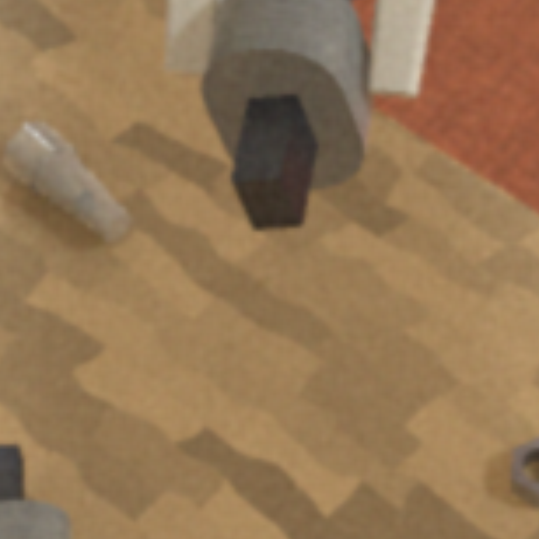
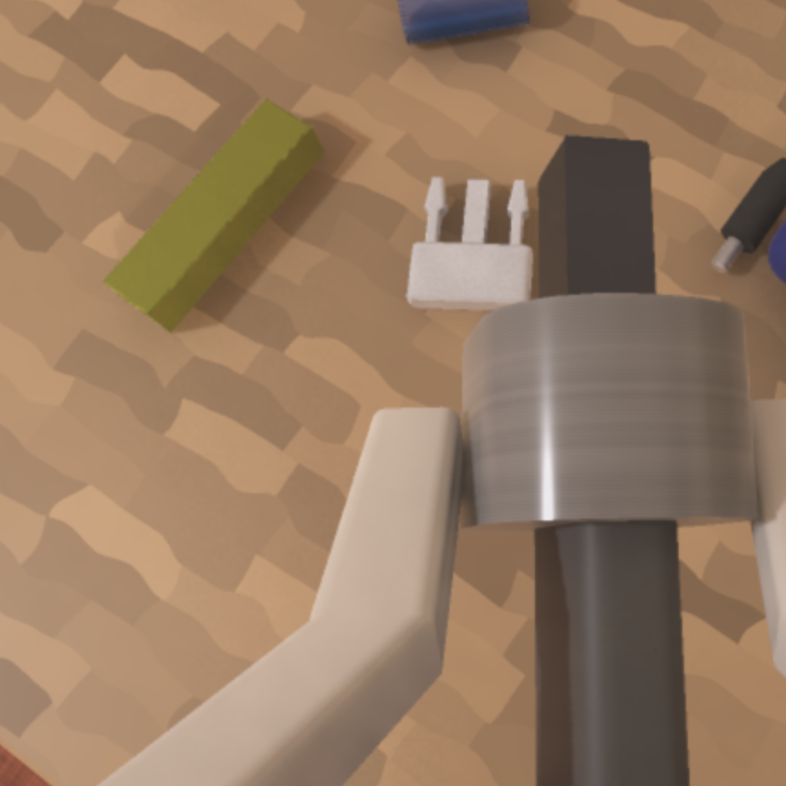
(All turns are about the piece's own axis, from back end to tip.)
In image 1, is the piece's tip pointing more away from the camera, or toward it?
toward
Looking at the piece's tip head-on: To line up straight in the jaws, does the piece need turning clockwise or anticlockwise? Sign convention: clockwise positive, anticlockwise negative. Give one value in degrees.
15
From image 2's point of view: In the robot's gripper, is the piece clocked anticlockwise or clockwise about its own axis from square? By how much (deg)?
clockwise, 15°
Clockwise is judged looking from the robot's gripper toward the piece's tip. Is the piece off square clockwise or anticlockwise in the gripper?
clockwise
